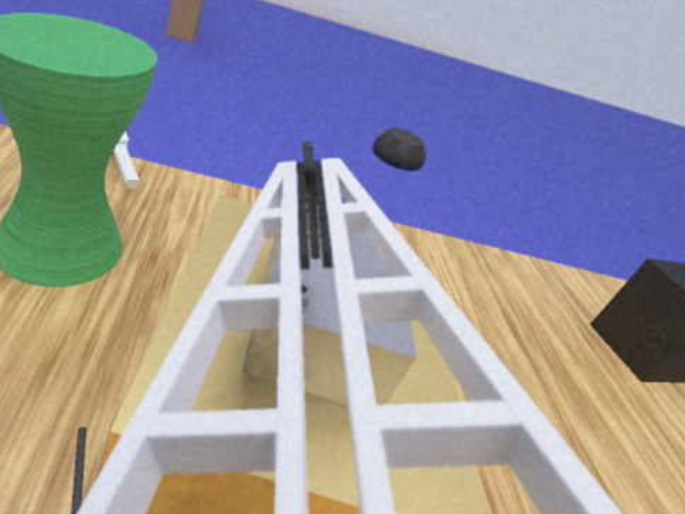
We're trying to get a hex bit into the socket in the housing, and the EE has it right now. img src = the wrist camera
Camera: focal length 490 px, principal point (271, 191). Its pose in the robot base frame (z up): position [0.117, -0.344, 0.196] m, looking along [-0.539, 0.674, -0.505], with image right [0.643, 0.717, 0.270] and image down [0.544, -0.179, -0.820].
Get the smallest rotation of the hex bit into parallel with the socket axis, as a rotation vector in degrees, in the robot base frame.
[-17, 14, 0]
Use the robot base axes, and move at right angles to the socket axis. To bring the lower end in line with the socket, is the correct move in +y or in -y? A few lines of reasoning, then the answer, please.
Move right ≈ -0.2 mm, along [0.87, 0.50, 0.00]
Move away from the camera ≈ -3.0 mm, along [-0.50, 0.87, 0.00]
y: -0.2 × 0.5 + -3.0 × 0.87 = -2.7 mm
Final answer: -y
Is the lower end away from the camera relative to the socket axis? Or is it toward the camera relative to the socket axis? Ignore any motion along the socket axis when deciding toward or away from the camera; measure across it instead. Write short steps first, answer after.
Lower end at (315, 256), socket at (301, 288)
Gap along the axis ≈ 10.8 mm
Pushed straight in, it lands at (304, 282)
Its miss has a component of 6.2 px away from the camera
Scale that way ≈ 2.05 px/mm
Offset = 6.2 / 2.05 = 3.0 mm
Final answer: Away
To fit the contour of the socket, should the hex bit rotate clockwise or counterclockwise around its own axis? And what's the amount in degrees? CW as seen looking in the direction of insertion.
Hard to tell from this view: probably between 15° clockwise and 35° counterclockwise. I'd look again from closer, or from another side.
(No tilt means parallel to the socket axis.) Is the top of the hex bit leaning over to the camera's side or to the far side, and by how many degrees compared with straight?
To the camera's side, 8 degrees.
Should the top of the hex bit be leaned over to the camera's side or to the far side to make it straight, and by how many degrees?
To the far side, 8 degrees.
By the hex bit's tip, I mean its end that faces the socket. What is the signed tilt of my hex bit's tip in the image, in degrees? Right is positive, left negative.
20°
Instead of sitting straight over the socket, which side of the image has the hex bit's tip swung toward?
Right
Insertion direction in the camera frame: [-0.27, 0.82, 0.51]
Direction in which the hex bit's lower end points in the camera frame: [0.10, 0.84, 0.54]
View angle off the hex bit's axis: 49°
